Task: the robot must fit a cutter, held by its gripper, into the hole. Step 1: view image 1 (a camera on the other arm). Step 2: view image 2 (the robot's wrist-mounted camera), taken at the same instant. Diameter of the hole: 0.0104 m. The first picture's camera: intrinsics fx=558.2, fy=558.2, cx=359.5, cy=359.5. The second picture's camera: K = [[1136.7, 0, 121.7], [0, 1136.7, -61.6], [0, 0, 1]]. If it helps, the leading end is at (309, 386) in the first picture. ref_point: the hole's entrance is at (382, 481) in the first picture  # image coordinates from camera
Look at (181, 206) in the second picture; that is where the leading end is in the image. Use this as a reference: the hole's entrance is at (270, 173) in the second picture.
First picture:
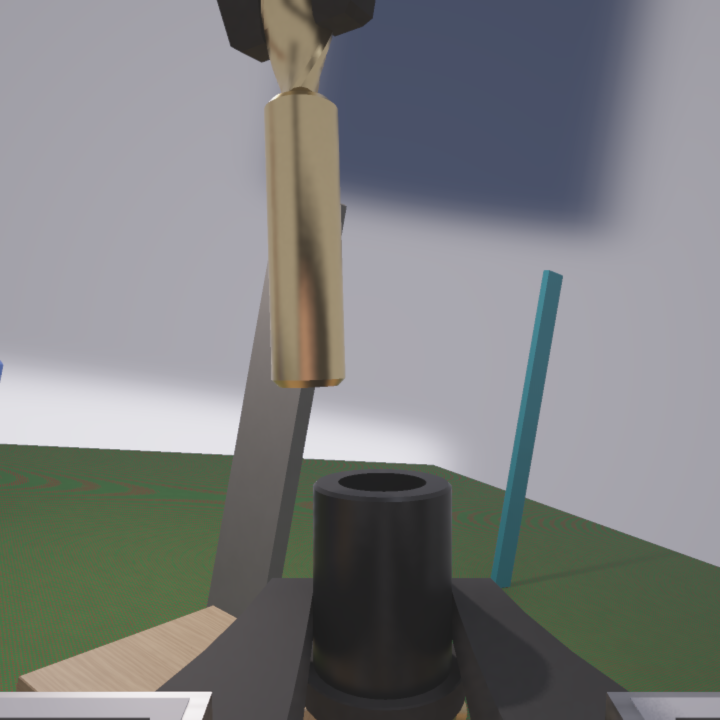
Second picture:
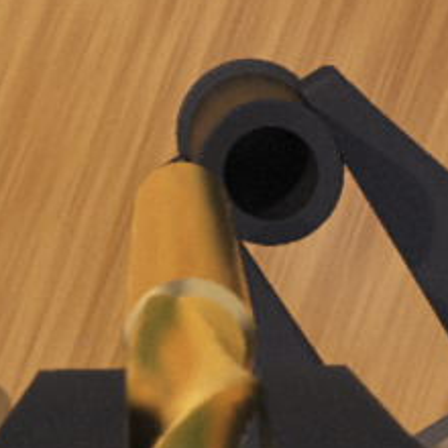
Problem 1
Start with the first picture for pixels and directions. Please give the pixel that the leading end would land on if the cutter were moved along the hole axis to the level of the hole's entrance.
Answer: (309, 473)

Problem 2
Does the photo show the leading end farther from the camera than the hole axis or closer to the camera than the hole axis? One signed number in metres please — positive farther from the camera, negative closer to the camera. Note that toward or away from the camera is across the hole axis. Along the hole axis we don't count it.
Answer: 0.0049

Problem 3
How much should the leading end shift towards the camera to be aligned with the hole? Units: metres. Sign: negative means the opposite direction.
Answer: 0.0049

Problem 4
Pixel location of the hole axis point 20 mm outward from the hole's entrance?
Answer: (382, 311)

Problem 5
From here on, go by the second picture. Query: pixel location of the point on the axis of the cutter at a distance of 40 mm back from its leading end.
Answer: (192, 378)

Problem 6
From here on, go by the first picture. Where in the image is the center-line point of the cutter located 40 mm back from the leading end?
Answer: (299, 67)

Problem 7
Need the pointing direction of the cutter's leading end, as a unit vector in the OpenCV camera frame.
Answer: [0.03, 1.00, 0.01]

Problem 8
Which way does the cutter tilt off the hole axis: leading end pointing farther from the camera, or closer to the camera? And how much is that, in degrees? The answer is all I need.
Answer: 0°

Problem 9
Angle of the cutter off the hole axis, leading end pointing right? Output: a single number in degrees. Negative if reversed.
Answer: 2

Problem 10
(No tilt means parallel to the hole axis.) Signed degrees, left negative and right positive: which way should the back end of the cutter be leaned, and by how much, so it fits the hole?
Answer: +2°

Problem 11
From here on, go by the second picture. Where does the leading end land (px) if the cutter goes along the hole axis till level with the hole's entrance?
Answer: (177, 180)

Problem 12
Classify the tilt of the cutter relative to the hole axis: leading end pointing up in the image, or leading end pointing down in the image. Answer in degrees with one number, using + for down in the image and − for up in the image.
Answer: -1

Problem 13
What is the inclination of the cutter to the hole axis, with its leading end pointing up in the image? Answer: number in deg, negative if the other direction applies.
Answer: 1

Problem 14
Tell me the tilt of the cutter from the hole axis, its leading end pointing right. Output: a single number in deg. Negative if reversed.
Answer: 1

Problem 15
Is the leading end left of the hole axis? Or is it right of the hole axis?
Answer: Left
